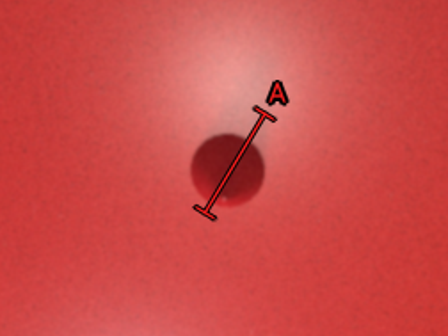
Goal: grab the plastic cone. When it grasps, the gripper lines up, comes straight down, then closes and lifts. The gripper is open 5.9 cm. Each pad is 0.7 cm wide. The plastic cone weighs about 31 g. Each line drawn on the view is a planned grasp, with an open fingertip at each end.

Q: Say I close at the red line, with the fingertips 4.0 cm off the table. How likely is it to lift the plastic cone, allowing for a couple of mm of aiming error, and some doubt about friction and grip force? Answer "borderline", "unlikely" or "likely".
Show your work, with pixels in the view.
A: Open fingertips: (205, 212) and (264, 113)
Way in: clear.
The fingers overlap it by 2.5 cm from their tips.
Width at the pads: 1.7 cm
Once gripped, the pads press on it about 20° from head-on.
Weight: about 31 g
Center of mass: (226, 177), 0.2 cm horizontally from the middle of where it's gripped
The pads can hold that.
Answer: likely
